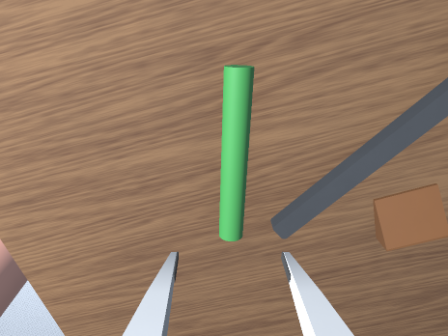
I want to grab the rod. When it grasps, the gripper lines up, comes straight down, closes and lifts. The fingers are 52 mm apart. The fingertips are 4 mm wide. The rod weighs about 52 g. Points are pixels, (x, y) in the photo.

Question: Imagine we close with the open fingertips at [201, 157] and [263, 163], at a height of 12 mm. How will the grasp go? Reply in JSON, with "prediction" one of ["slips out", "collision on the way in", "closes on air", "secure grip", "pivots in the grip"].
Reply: {"prediction": "secure grip"}
